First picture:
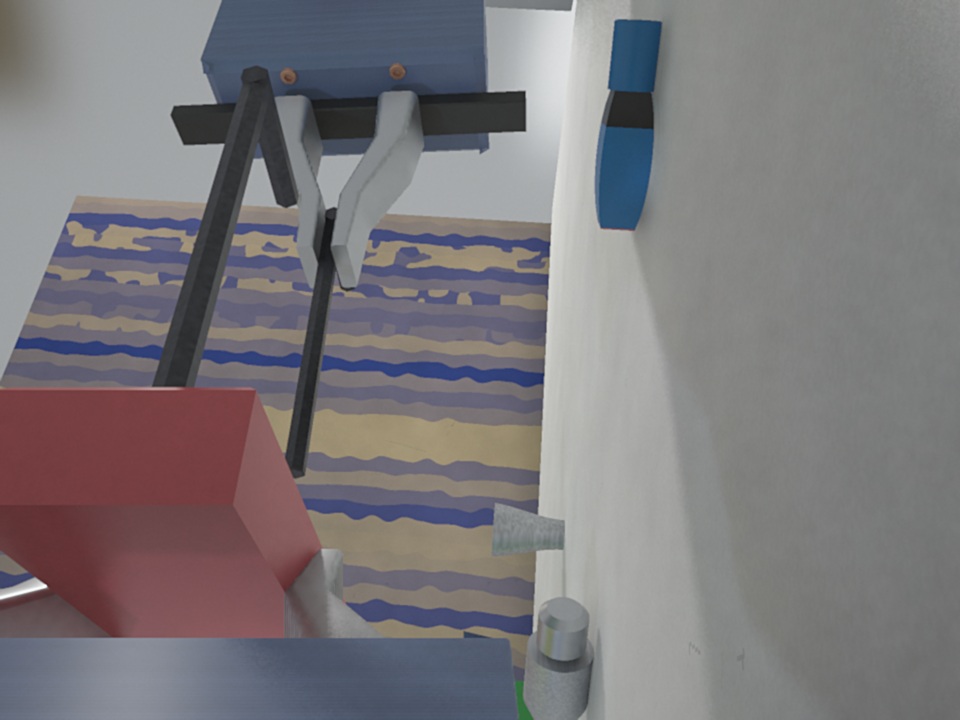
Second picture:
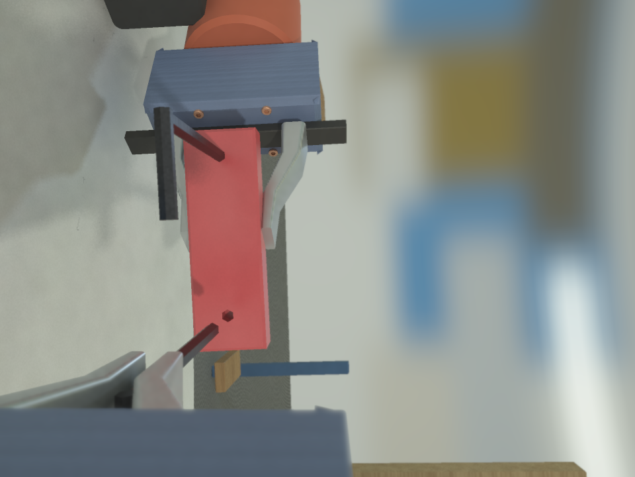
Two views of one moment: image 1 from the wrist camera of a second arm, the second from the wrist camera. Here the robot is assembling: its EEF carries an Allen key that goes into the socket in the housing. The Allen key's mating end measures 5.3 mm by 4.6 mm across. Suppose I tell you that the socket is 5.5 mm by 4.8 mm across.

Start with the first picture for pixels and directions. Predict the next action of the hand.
It's lined up and straight, so guide it straight in.

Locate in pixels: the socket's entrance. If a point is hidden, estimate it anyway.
[273, 604]

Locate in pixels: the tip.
[293, 474]

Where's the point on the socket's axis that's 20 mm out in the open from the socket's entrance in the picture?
[287, 512]

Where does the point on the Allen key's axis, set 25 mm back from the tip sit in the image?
[308, 382]

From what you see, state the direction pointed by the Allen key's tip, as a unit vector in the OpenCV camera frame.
[0.00, 0.81, -0.59]

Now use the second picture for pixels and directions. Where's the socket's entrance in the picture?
[227, 315]

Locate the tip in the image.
[212, 329]

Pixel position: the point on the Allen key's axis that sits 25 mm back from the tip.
[195, 344]

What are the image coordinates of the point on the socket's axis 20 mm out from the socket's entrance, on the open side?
[217, 324]

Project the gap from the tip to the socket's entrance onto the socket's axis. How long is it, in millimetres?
29 mm

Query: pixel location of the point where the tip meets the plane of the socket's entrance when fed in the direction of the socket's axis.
[227, 315]

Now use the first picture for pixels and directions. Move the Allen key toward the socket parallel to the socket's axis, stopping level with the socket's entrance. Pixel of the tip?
[273, 604]
